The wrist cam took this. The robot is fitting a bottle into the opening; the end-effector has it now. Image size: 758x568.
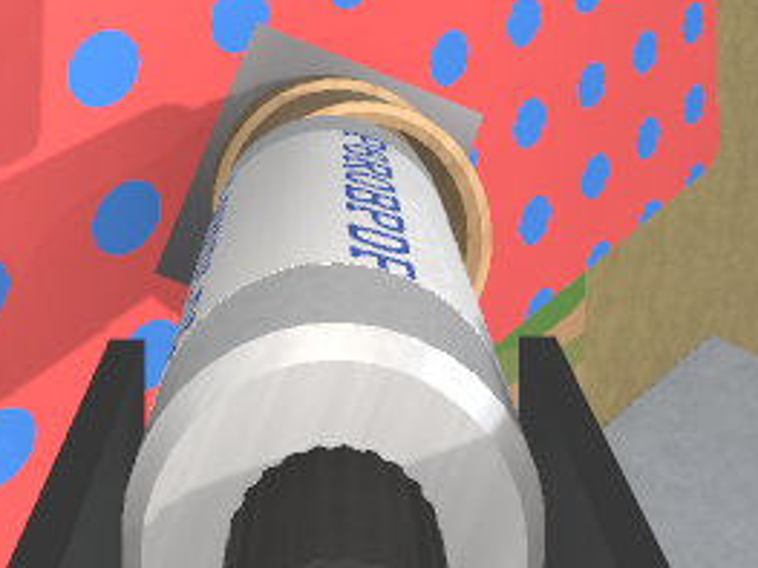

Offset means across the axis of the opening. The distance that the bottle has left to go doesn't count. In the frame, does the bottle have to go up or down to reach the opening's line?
It has to go down in the frame.
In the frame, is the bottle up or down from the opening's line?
It's up from the line in the frame.
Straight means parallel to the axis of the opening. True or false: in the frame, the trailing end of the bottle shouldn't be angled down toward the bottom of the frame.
True
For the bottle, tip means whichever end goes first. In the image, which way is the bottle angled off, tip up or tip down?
Tip up
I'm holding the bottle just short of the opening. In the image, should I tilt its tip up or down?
Down
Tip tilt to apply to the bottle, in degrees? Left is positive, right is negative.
+8°
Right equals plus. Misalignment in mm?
-8.0 mm
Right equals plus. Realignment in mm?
8.0 mm
